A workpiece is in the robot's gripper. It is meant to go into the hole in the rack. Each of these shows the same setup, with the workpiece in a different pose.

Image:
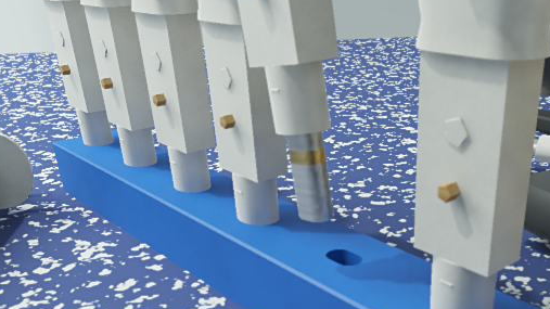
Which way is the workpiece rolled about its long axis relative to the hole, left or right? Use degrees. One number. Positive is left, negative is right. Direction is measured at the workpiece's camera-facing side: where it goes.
3

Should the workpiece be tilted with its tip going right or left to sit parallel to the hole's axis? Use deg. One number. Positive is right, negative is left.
-6

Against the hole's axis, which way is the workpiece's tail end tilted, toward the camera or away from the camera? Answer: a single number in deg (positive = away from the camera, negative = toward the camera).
7

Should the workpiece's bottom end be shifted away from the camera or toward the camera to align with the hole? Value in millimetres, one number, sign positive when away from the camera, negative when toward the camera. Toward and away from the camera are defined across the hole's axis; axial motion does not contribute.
5.4

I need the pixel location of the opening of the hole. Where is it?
(344, 257)

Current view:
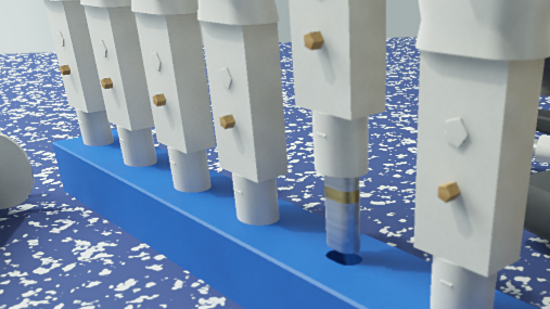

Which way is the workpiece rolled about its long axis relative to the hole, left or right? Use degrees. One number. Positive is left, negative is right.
0

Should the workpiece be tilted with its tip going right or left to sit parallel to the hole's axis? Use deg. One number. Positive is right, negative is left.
0

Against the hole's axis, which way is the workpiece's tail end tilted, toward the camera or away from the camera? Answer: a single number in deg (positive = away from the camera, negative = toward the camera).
0

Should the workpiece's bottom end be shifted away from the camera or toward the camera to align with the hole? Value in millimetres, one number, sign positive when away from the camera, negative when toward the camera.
0.0

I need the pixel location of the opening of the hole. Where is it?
(344, 257)

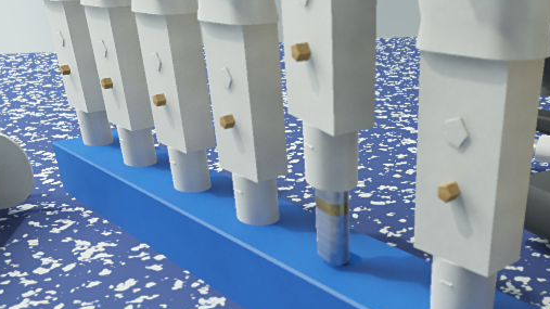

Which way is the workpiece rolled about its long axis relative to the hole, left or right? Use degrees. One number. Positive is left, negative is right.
8

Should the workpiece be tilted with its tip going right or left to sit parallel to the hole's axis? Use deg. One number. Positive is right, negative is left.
1

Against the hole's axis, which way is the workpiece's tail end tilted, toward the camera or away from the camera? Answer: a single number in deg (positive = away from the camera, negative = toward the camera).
-4

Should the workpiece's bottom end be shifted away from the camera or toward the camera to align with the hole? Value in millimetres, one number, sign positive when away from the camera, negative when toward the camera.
2.5

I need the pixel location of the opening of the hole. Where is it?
(344, 257)

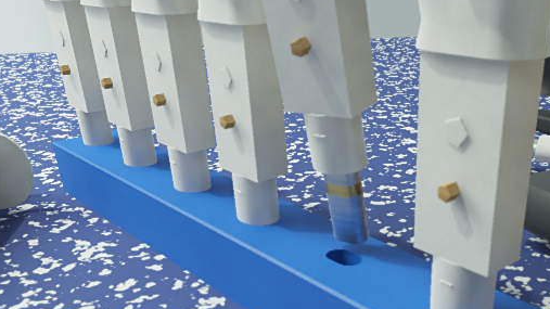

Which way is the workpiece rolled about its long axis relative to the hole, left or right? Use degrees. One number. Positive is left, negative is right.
-12

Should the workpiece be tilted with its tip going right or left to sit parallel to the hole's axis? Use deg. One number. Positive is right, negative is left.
-7

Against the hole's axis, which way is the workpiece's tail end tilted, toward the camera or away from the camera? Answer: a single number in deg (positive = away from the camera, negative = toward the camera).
-5

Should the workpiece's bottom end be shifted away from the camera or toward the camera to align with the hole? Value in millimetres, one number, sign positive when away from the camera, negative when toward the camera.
-3.9

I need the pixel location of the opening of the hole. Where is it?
(344, 257)

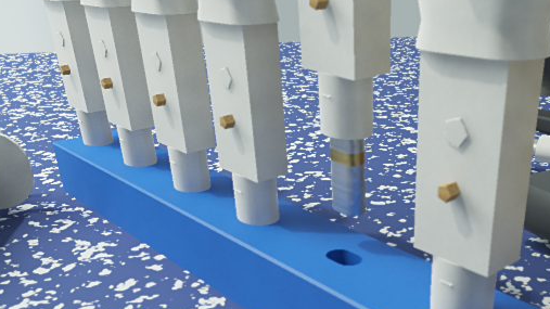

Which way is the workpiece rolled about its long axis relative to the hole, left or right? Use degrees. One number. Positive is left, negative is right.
3

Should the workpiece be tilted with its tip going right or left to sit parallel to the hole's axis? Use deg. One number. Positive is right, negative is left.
0

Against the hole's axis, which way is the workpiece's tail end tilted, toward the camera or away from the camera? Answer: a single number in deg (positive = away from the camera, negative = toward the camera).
-2

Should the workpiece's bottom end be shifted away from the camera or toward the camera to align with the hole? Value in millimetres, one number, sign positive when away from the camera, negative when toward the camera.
-5.3

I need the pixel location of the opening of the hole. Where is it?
(344, 257)

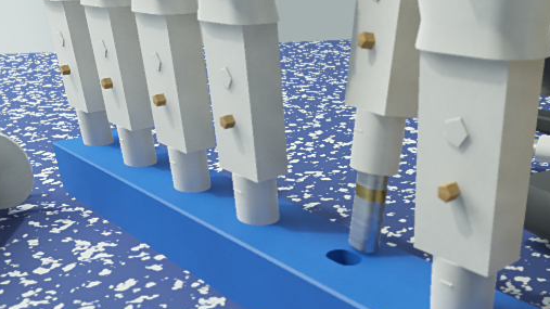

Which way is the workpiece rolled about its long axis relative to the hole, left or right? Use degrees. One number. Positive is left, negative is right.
14

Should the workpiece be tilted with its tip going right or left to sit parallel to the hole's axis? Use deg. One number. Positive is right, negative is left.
8

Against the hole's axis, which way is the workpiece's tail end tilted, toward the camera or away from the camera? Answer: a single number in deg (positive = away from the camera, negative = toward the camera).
8

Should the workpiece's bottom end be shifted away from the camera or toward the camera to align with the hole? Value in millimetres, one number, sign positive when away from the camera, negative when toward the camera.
-3.4

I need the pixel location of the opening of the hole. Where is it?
(344, 257)

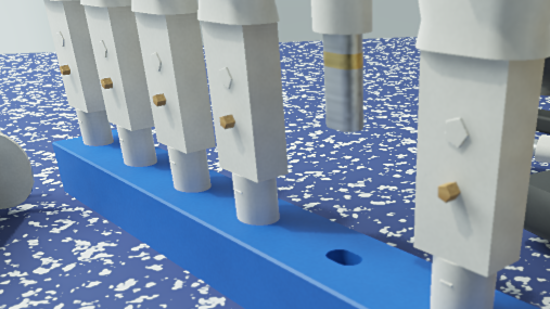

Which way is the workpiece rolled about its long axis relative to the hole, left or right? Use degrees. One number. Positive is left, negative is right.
2

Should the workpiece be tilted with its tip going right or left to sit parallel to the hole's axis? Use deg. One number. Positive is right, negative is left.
0

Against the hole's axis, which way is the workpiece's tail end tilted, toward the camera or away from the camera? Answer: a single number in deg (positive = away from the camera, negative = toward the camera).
0

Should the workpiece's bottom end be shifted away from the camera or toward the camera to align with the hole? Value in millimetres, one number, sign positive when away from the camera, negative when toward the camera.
1.6

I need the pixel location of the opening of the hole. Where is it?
(344, 257)

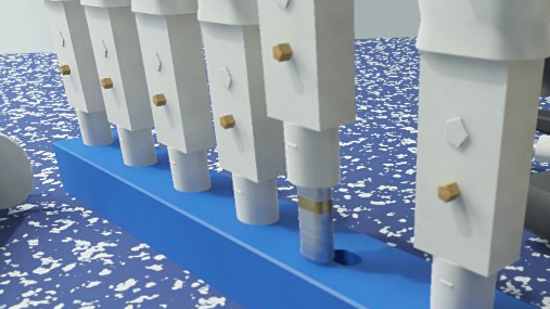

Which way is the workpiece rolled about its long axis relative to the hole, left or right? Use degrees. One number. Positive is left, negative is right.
0

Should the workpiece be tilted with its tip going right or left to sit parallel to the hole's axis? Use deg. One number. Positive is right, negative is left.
0

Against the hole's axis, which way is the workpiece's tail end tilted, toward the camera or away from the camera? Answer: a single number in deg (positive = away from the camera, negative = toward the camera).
0

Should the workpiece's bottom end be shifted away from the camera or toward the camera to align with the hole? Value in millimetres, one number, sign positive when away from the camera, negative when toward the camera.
0.5

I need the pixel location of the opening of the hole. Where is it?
(344, 257)
